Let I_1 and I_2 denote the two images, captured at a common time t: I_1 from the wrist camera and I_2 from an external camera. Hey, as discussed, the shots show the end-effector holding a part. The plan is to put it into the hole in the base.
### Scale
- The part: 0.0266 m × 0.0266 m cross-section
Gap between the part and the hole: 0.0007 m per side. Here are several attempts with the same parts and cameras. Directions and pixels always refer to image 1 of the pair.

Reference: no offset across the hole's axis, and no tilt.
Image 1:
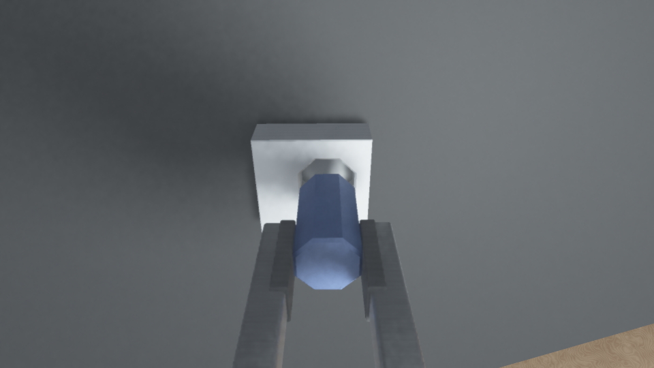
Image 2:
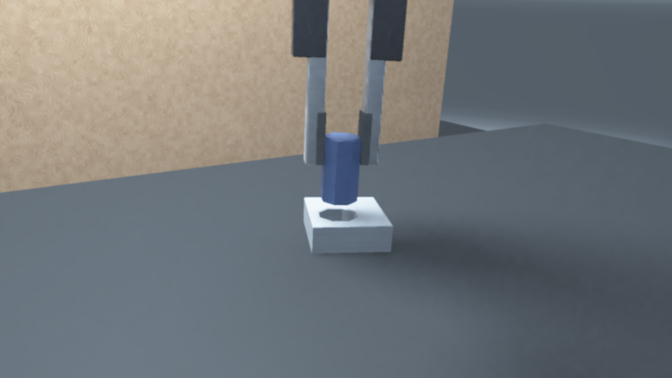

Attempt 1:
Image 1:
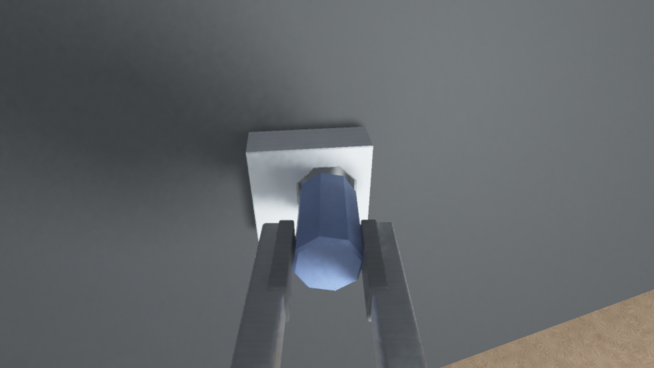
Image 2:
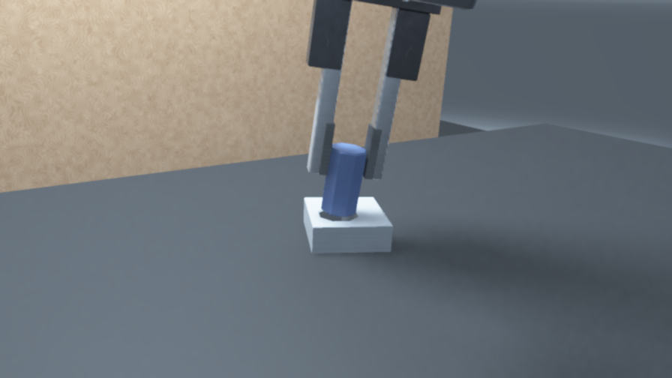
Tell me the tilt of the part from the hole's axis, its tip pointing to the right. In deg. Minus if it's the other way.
5
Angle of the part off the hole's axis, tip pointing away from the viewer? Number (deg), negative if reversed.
4
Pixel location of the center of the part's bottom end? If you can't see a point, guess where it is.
(327, 196)
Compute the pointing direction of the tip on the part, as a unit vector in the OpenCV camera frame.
[0.00, -0.52, 0.85]
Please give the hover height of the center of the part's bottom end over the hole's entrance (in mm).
3.4 mm

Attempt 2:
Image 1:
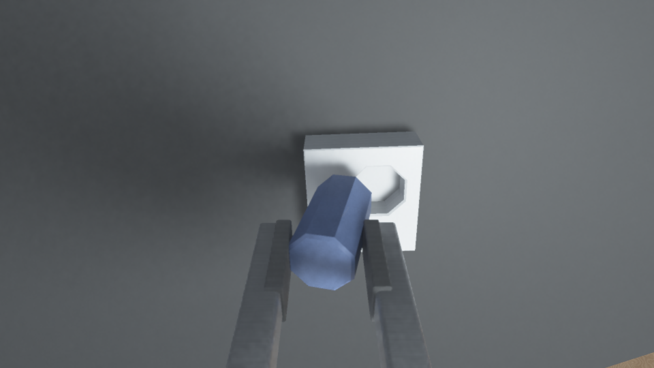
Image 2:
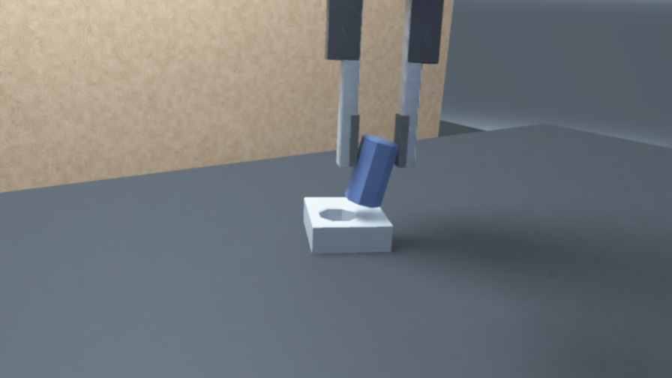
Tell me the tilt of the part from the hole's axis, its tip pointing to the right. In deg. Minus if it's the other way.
14
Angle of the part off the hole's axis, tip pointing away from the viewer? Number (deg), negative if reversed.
0
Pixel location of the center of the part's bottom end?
(344, 198)
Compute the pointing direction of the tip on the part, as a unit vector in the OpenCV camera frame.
[0.23, -0.49, 0.84]
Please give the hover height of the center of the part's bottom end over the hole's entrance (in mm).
10.9 mm

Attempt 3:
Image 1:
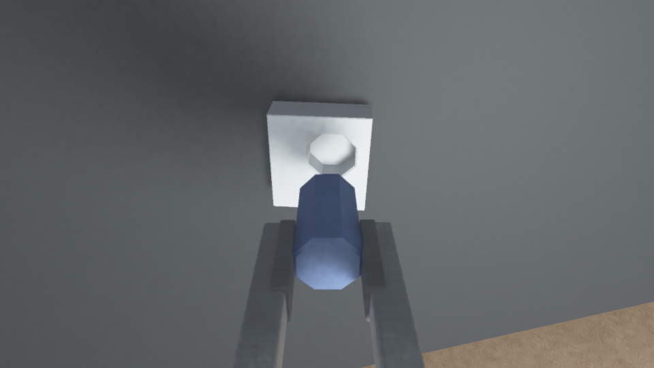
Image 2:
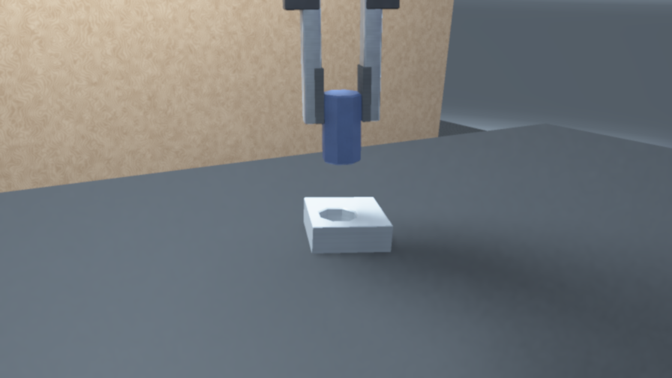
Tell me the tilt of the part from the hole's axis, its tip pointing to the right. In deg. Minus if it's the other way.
-3
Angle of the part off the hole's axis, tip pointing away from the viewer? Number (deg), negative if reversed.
2
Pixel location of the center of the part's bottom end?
(327, 196)
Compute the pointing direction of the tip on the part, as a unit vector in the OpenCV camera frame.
[0.00, -0.52, 0.85]
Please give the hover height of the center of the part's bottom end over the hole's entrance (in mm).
43.3 mm

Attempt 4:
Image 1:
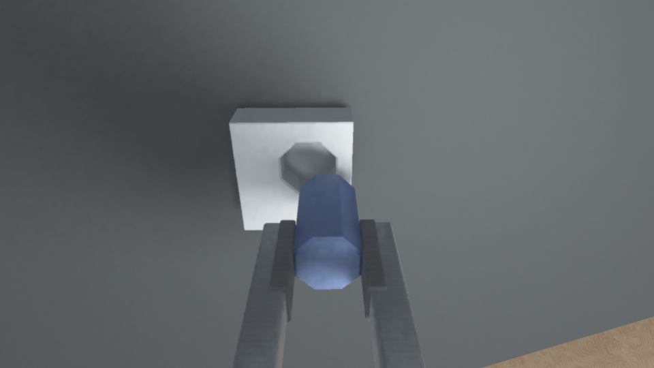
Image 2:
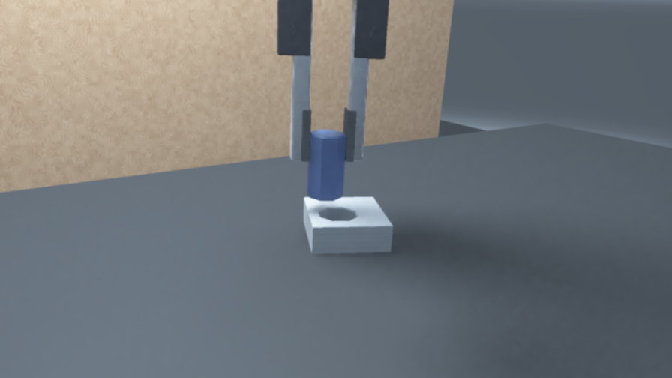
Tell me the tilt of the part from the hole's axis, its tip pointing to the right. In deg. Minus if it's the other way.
0
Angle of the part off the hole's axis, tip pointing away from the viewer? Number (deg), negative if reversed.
0
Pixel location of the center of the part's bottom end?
(327, 196)
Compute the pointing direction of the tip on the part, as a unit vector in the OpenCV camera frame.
[0.00, -0.51, 0.86]
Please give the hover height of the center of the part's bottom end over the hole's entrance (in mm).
11.3 mm
